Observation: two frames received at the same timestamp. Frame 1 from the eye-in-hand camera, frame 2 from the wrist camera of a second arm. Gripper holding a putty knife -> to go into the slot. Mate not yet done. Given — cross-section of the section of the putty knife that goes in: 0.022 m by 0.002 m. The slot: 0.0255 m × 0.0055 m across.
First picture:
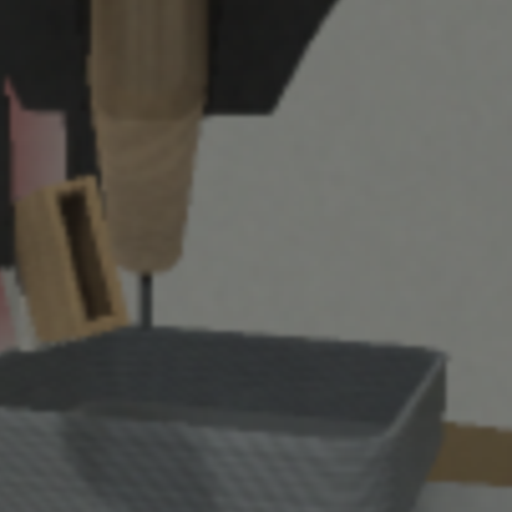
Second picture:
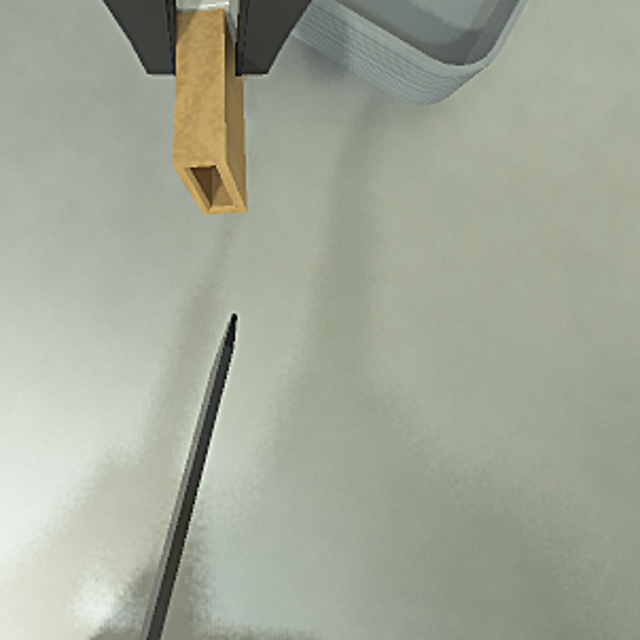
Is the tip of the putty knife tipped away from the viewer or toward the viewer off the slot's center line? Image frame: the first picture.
away
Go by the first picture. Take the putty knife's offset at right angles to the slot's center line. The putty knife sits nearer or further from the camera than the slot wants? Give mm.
Further, 2.4 mm.
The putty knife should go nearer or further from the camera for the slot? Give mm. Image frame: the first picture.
Nearer, 2.4 mm.
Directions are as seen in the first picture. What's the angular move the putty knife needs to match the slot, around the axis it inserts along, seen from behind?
15.8 degrees counterclockwise
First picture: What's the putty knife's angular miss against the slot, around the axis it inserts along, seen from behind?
15.8 degrees clockwise
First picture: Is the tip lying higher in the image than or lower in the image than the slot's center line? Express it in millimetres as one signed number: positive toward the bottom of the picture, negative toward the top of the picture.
+7.1
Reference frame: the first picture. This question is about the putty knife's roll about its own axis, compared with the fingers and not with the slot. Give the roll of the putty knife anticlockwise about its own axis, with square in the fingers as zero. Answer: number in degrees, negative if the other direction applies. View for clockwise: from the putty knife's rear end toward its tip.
0.0
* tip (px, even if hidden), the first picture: (145, 277)
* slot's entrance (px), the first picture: (86, 255)
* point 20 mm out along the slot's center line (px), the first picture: (113, 246)
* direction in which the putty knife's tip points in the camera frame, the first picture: [-0.03, 0.23, 0.97]
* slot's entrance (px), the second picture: (213, 190)
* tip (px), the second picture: (232, 320)
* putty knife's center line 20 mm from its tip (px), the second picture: (205, 423)
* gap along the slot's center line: 26.1 mm
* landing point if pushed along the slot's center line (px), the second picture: (230, 200)
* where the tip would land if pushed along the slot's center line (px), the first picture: (108, 286)
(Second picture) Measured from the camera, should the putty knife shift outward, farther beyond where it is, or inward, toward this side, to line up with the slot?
Inward
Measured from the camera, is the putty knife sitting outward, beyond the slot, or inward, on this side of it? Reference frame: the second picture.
Outward
